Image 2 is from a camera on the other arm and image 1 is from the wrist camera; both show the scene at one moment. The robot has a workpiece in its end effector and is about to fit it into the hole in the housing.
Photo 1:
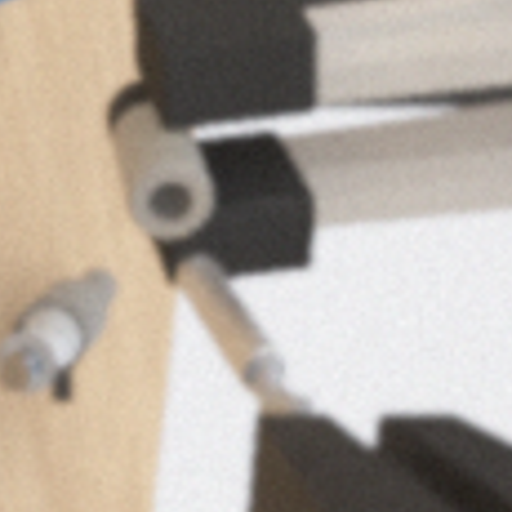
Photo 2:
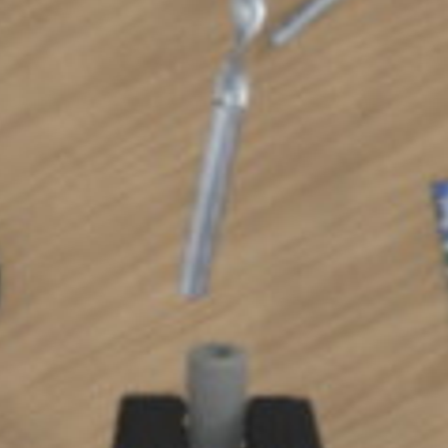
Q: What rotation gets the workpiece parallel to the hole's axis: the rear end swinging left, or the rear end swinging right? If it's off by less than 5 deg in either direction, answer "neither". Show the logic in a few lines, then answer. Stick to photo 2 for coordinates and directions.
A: Leading end at (190, 294)
30 mm back along its center line: (235, 71)
If it were straight, that would be at (195, 65)
The difference has a component of 39.8 px right
At about 8.19 px/mm, that's 39.8 / 8.19 = 4.9 mm
Its rear end leans asin(4.9 / 30) = 9° that way, so its leading end points left
Answer: left
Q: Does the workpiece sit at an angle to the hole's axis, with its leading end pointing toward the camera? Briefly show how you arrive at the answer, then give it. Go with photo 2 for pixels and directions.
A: If it were straight, the workpiece would be seen about 73° from end-on
It's seen about 69° from end-on
Its rear end leans 73 - 69 = 4° toward the camera, so its leading end points away from the camera
Answer: no
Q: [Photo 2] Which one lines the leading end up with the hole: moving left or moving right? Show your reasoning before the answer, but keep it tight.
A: Leading end at (190, 294), hole at (218, 351)
Gap along the axis ≈ 8.6 mm
Pushed straight in, it lands at (189, 354)
Its miss has a component of 28.4 px left
Scale that way ≈ 7.32 px/mm
Offset = 28.4 / 7.32 = 3.9 mm
Answer: right
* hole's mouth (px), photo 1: (170, 202)
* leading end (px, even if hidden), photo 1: (197, 276)
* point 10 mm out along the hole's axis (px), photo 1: (183, 248)
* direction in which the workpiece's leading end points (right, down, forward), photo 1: [-0.07, -0.41, 0.91]
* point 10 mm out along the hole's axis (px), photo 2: (220, 281)
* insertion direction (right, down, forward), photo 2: [-0.01, 0.90, 0.44]
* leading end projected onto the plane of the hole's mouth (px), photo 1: (185, 236)
